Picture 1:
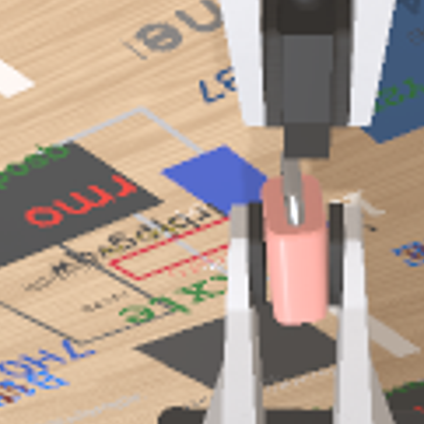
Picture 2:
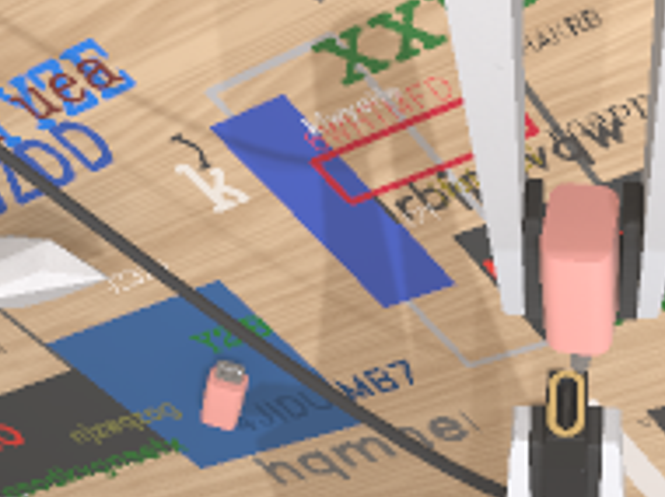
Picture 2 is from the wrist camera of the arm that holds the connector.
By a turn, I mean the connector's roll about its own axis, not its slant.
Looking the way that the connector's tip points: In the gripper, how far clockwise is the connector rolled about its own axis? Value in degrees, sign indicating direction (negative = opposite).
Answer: 7
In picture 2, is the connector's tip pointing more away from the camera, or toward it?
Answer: away
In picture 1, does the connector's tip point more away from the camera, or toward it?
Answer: toward
